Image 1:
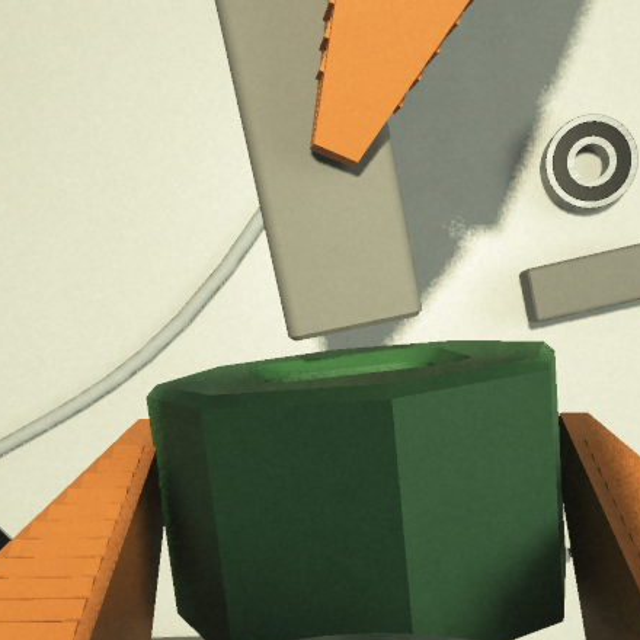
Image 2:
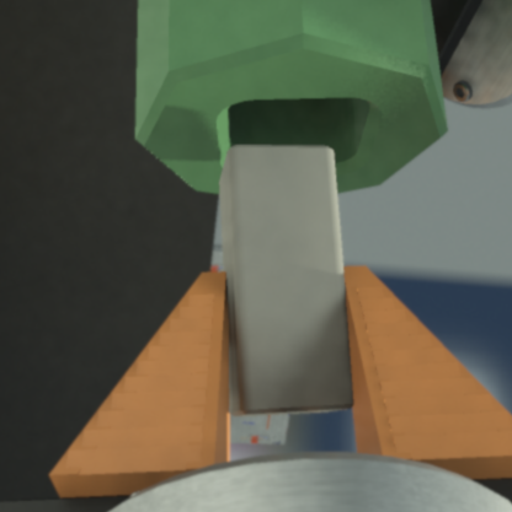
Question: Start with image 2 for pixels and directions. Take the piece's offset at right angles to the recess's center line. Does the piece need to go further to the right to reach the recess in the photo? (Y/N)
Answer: Y
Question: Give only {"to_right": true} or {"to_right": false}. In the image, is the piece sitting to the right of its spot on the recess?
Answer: {"to_right": false}
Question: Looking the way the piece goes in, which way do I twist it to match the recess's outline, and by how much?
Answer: Counterclockwise, 8°
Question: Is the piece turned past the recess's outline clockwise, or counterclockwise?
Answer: clockwise
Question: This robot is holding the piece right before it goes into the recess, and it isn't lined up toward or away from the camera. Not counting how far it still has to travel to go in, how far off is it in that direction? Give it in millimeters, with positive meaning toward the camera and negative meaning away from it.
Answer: +1.8 mm
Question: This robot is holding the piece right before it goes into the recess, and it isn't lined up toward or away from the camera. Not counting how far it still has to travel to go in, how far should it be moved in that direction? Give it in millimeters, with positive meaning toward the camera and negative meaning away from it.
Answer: -1.8 mm
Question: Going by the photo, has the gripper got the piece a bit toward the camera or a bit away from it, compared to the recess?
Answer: A bit toward the camera, 1.8 mm.
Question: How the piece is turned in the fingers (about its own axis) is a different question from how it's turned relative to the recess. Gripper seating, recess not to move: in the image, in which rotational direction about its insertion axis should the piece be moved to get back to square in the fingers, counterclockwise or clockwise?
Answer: Counterclockwise
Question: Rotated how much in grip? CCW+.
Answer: -10°
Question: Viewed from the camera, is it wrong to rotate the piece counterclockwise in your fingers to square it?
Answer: No
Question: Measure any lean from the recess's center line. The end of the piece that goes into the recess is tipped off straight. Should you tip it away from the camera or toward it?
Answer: away
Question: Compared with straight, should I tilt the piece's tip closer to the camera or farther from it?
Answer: Farther from the camera.
